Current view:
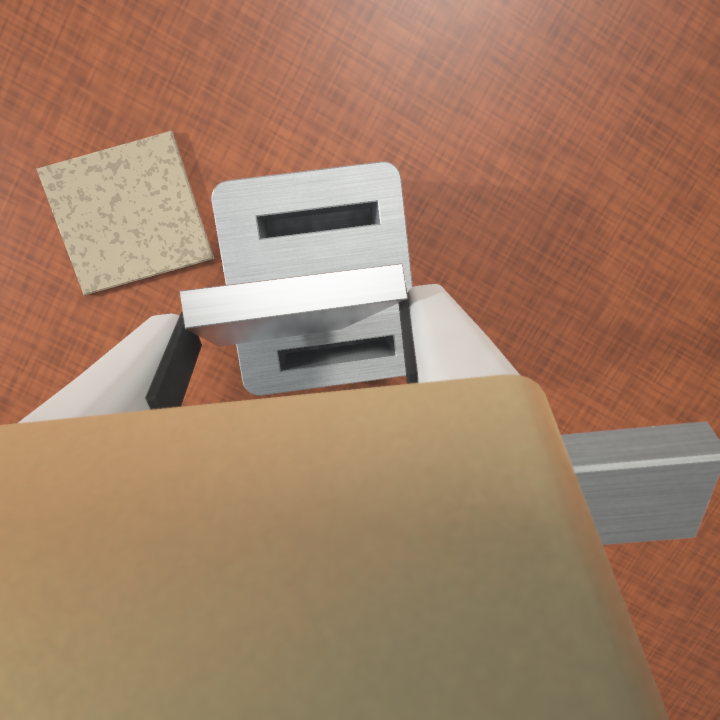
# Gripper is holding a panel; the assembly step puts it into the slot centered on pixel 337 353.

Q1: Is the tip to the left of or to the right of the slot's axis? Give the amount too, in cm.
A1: left, 1.75 cm
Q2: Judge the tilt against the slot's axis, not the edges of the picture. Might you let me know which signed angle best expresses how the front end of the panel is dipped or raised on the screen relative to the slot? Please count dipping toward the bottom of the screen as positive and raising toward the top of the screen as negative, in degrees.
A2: +12°
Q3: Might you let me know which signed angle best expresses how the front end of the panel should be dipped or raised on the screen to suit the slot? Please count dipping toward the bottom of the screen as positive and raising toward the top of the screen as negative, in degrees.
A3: -12°
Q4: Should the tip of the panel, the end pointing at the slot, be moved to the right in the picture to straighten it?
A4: Yes
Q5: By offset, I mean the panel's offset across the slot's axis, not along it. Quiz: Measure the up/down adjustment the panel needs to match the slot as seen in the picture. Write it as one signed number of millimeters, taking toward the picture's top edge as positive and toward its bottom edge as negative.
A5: -9.9 mm
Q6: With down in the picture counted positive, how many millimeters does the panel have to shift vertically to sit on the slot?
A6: 9.9 mm
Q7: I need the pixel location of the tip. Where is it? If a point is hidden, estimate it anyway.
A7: (279,327)
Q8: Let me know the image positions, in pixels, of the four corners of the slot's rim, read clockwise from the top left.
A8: (277,350), (393,335), (395,355), (280,371)
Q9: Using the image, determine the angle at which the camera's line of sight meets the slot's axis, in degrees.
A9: 10 degrees
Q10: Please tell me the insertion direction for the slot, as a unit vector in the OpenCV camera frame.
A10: [-0.06, -0.19, 0.98]
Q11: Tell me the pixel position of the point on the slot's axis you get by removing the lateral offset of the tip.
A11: (337,359)
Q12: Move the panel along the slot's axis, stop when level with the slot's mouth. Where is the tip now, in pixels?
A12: (281,323)
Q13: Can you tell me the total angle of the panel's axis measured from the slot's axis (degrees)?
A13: 13 degrees
